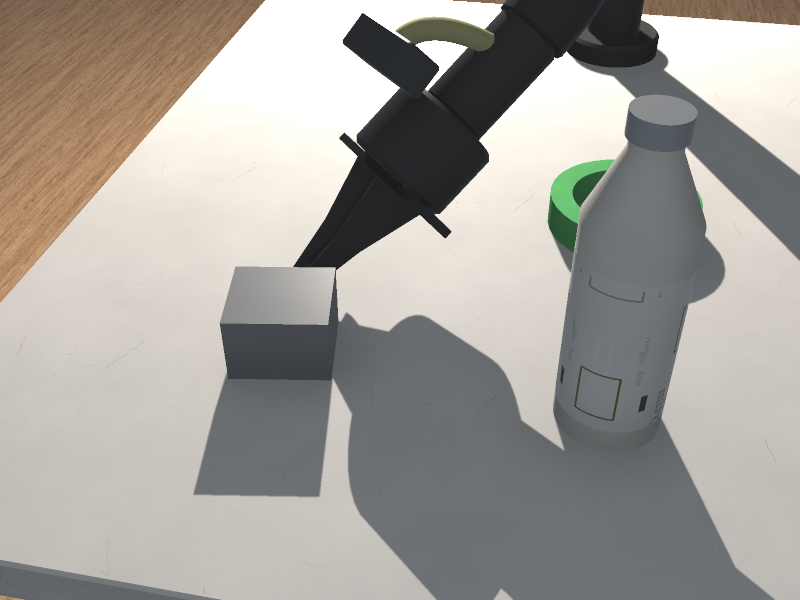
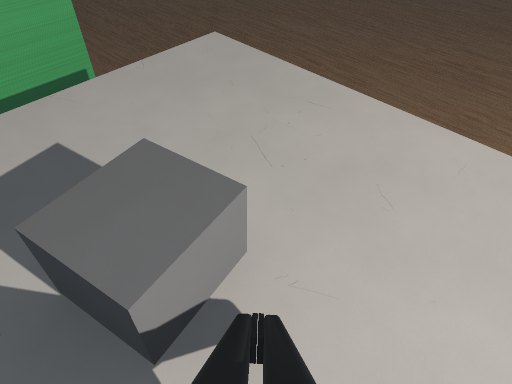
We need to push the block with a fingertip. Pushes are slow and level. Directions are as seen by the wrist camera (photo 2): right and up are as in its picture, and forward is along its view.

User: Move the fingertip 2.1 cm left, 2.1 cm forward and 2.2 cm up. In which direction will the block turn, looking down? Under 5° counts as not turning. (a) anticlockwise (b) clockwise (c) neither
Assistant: a

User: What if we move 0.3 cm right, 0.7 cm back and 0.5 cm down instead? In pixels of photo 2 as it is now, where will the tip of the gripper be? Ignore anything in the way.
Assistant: [265, 345]

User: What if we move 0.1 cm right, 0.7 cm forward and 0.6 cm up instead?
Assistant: [260, 302]
